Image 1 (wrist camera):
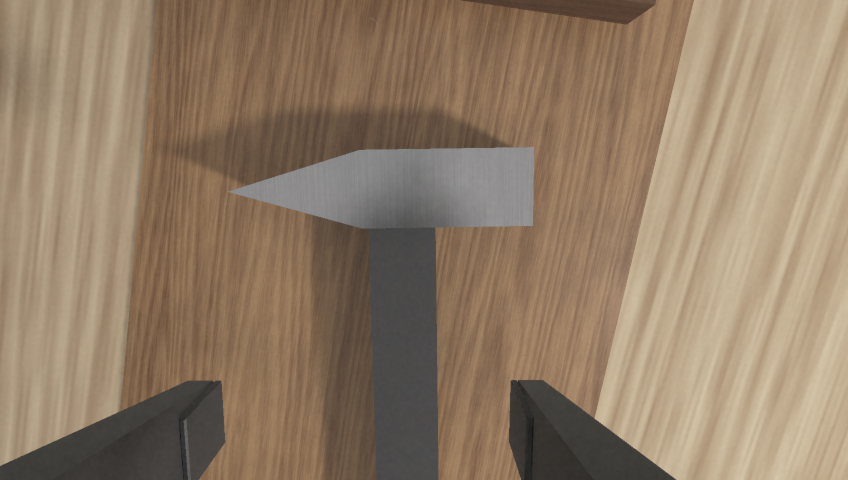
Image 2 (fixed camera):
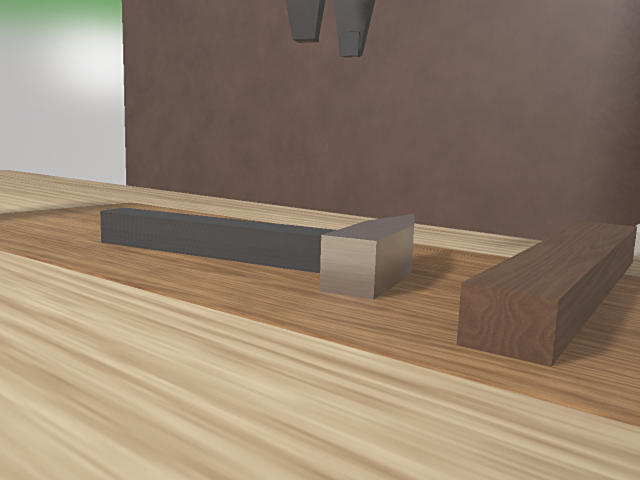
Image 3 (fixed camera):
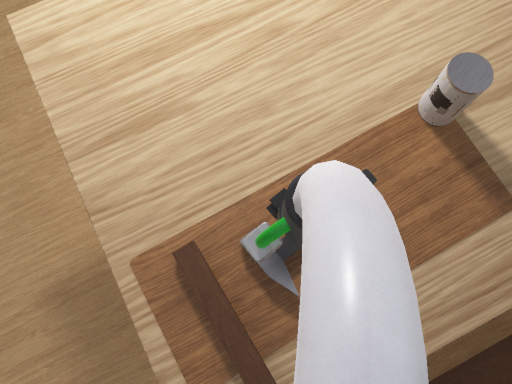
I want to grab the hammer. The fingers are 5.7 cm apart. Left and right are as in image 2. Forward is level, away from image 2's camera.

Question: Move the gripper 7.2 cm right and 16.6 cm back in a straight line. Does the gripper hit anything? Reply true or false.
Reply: false
